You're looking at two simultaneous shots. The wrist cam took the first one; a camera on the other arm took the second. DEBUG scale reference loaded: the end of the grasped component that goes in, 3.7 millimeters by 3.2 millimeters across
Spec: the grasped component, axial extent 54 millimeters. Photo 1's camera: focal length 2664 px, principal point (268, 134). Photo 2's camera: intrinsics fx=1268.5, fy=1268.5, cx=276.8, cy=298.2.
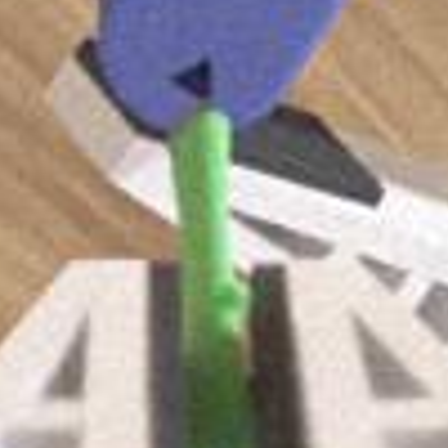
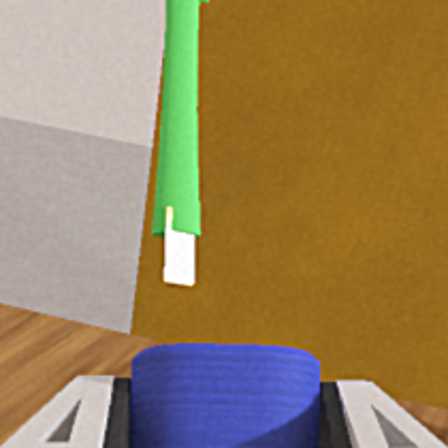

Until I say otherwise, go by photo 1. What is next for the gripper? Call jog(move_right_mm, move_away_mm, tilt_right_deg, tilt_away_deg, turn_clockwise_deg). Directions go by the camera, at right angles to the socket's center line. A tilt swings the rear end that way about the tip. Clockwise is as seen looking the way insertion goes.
jog(0.0, 0.0, 0, 0, 0)
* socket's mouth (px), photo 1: (195, 81)
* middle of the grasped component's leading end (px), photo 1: (197, 117)
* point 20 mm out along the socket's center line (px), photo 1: (200, 176)
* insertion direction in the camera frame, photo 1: [-0.05, -0.34, 0.94]
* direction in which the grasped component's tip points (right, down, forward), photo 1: [-0.05, -0.34, 0.94]
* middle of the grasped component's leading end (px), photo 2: (174, 285)
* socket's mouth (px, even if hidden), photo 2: (172, 352)
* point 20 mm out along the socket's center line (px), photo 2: (177, 190)
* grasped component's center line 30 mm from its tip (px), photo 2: (180, 51)
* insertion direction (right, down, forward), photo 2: [-0.01, 0.97, -0.22]
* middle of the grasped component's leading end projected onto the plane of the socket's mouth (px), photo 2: (172, 352)
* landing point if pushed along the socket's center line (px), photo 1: (194, 81)
